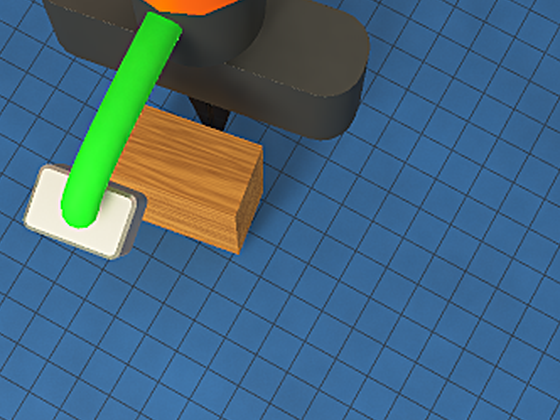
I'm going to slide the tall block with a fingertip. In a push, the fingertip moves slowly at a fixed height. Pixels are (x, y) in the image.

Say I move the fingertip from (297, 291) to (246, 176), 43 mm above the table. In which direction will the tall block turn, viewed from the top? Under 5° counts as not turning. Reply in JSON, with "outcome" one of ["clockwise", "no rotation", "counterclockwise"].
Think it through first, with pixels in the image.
In the image, it goes mostly up.
The center of mass is at (184, 179). Projected to the push's height, it's at (183, 175).
The push's line passes right of the center of mass.
Pushing up, right of the center of mass, turns it counterclockwise.
Answer: {"outcome": "counterclockwise"}
